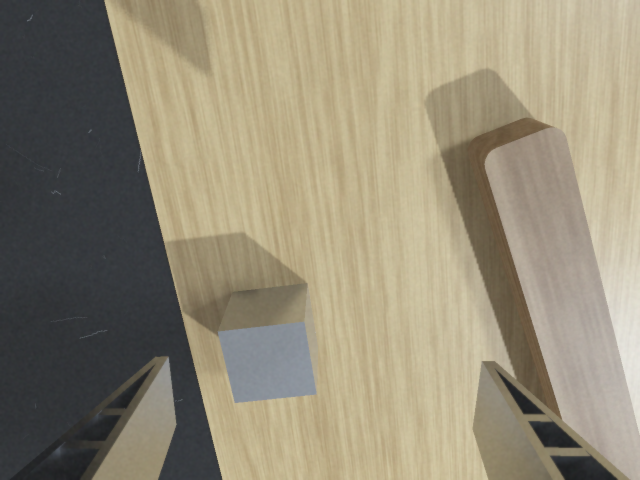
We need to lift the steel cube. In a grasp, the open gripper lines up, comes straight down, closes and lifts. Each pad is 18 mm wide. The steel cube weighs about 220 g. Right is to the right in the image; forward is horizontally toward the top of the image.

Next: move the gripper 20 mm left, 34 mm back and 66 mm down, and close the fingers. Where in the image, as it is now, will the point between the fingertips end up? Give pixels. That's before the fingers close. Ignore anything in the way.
(269, 356)

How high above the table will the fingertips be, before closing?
27 mm

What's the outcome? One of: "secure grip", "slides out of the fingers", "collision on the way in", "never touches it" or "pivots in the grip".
secure grip

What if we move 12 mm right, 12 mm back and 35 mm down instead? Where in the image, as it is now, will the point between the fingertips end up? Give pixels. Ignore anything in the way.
(368, 353)

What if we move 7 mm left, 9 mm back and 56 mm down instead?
(302, 306)
